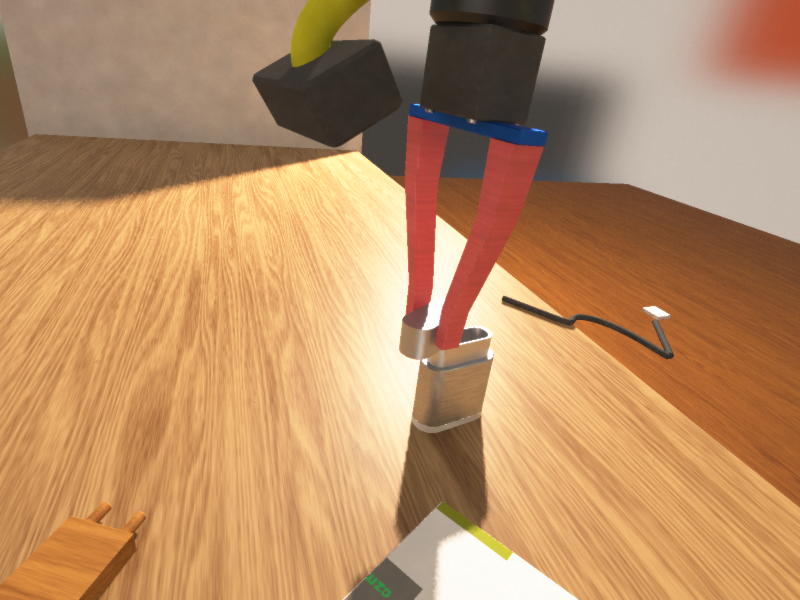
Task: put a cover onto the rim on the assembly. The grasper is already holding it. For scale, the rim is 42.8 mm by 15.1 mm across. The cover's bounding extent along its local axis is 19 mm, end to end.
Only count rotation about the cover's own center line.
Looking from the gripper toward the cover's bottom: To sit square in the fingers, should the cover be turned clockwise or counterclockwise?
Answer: Clockwise
